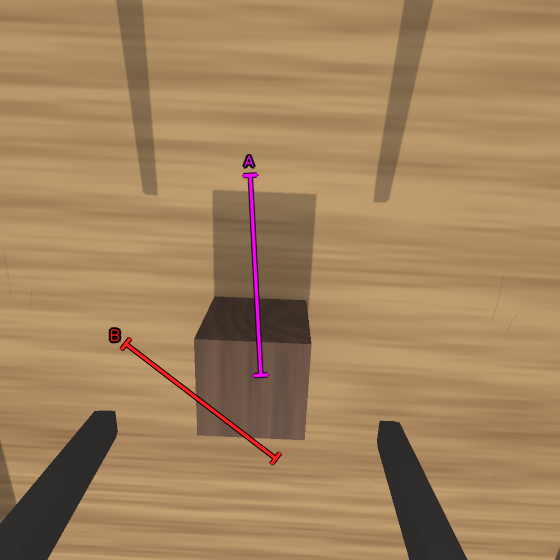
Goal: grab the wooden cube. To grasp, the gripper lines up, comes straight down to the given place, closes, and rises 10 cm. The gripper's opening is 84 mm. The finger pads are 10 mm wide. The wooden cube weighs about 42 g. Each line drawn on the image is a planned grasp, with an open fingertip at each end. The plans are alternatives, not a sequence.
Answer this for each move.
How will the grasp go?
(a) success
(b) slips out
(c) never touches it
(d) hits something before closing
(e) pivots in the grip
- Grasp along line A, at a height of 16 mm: d
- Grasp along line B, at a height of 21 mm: b
